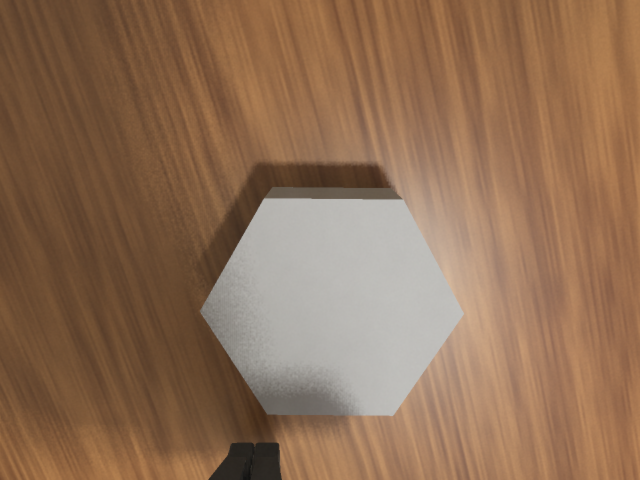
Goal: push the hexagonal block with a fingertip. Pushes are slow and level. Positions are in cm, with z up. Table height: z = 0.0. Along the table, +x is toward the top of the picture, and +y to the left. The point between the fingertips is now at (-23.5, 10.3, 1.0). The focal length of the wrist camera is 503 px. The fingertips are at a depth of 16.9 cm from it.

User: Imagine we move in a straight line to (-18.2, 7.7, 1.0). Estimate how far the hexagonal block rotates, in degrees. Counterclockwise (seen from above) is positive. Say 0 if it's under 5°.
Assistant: 0
